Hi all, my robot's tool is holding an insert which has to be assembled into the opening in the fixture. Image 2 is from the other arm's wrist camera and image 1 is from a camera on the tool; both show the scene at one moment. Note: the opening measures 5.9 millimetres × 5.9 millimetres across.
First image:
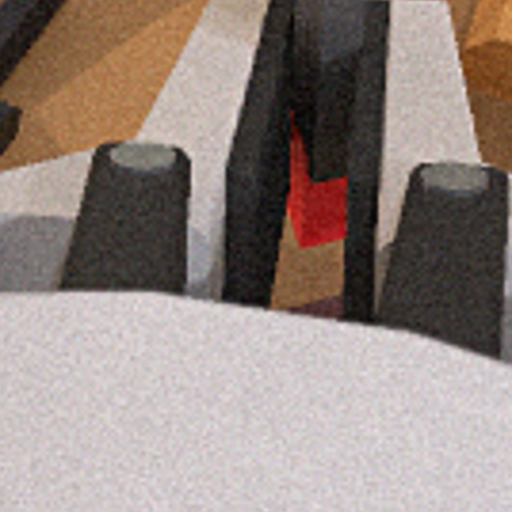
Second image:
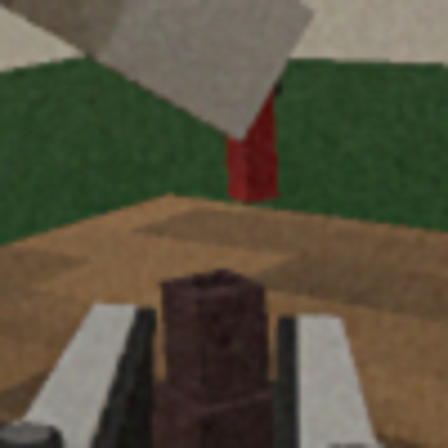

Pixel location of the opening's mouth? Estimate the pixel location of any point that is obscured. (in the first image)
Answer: [345, 344]
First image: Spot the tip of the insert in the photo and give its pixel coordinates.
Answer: [318, 221]
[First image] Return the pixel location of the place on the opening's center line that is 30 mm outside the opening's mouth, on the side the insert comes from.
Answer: [358, 187]
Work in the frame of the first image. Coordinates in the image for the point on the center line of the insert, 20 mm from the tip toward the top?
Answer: [324, 109]
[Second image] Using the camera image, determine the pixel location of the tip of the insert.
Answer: [253, 197]
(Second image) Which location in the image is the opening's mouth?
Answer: [212, 281]
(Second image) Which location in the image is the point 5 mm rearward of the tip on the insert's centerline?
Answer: [251, 163]
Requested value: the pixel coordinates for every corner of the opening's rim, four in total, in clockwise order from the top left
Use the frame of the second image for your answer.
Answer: [183, 281], [219, 273], [240, 282], [204, 290]
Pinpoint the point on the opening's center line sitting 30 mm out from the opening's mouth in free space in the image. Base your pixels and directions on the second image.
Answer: [198, 72]
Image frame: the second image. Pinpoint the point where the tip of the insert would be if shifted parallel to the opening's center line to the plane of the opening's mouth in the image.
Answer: [258, 270]
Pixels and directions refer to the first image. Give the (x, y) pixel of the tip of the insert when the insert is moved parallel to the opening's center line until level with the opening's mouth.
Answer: [315, 275]
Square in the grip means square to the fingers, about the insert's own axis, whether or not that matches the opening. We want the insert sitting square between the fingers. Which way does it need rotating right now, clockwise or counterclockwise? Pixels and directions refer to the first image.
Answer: It needs rotating clockwise, by 21.2°.
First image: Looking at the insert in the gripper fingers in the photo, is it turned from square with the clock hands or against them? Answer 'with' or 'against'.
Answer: against
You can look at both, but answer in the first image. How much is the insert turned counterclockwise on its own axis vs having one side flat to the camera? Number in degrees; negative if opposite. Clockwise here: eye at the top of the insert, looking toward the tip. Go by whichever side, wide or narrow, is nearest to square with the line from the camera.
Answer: 20.3
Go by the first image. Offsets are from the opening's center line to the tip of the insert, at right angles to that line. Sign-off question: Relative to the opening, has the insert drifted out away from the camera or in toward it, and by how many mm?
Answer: Out away from the camera, 7.3 mm
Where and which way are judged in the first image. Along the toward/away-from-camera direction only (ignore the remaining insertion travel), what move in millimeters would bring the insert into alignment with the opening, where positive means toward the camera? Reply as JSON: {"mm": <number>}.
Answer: {"mm": 7.3}
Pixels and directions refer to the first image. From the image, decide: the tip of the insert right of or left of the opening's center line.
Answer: Left
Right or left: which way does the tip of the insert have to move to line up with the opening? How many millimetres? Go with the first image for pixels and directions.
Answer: 3.6 mm right
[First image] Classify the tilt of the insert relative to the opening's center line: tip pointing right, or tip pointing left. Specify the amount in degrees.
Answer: 0.0°
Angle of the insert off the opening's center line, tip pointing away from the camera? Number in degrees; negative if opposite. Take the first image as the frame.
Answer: 0.0
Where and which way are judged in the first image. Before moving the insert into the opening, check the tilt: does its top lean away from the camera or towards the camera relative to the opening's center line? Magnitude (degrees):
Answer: 0.0°
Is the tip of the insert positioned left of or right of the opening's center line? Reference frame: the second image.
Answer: Right
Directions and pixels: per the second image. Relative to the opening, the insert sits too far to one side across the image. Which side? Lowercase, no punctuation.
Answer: right
